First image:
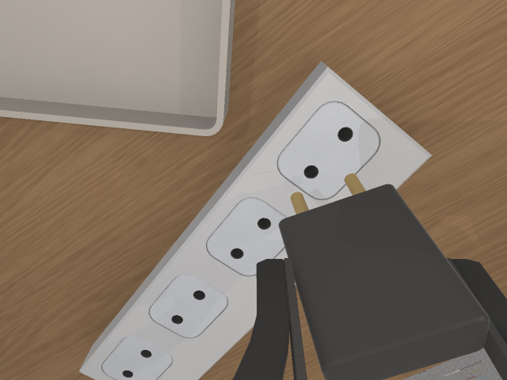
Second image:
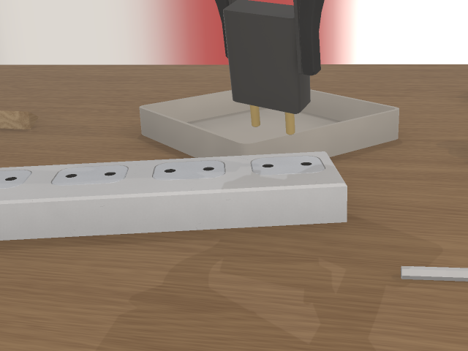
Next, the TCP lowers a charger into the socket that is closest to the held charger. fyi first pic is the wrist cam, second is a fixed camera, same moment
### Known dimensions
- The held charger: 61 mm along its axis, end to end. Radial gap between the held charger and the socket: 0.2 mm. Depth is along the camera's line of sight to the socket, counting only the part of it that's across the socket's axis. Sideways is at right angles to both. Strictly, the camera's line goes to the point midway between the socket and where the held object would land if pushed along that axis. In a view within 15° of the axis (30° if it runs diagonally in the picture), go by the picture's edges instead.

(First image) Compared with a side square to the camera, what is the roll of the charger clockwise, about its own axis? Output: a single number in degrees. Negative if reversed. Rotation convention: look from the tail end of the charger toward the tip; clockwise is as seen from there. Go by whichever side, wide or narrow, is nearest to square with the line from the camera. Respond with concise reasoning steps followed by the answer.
Across its tip, its midline runs from x=290, y=198 to x=356, y=175
Square to the camera, that would run from x=292, y=201 to x=354, y=171
So it's rolled about 9° clockwise
Answer: 9
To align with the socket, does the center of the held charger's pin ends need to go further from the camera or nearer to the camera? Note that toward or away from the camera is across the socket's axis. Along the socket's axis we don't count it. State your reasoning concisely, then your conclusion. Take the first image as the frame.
The first image: tip at x=323, y=187, socket at x=327, y=153
The second image: tip at x=273, y=129, socket at x=287, y=164
Let g be the gap along the axis, d the offset away from the first image's camera, and s the offset to the right in the first image
s ≈ -5.7 mm
In the first image it looks 9.7 mm out along the axis: 0.37 g + 0.93 d + 0.05 s = 9.7
In the second image it looks 17.4 mm out along the axis: 0.95 g - 0.28 d - 0.12 s = 17.4
Solving: g = 18.6 mm, d = 3.3 mm
Answer: Nearer
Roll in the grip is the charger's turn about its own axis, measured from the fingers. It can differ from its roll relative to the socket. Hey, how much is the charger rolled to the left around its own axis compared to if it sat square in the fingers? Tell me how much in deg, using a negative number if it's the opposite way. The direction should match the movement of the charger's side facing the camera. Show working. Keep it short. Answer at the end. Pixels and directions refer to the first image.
Across its tip, its midline runs from x=290, y=198 to x=356, y=175
Square in the fingers, that would run from x=289, y=190 to x=355, y=183
So it's rolled about 17° to the left
Answer: 17
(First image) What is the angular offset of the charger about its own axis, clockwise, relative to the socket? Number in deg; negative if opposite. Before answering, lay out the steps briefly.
Across its tip, its midline runs from x=290, y=198 to x=356, y=175
Matched to the socket, that would run from x=300, y=209 to x=347, y=162
So it's rolled about 34° clockwise
Answer: 34
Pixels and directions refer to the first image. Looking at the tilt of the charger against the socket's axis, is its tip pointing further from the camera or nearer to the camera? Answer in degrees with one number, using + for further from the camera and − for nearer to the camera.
-16
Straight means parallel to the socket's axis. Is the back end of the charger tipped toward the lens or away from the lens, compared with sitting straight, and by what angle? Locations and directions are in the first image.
Away from the lens, 16°
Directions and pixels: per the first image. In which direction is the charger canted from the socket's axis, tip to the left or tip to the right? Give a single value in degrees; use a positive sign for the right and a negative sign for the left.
-4
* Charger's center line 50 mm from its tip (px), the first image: x=385, y=315
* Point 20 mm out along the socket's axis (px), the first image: x=336, y=174
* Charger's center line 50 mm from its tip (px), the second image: x=266, y=31
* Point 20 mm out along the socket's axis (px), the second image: x=286, y=125
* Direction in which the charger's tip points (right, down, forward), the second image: [0.09, 0.82, 0.57]
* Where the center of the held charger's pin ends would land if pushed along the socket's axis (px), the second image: x=273, y=165
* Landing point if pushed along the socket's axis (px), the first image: x=316, y=166
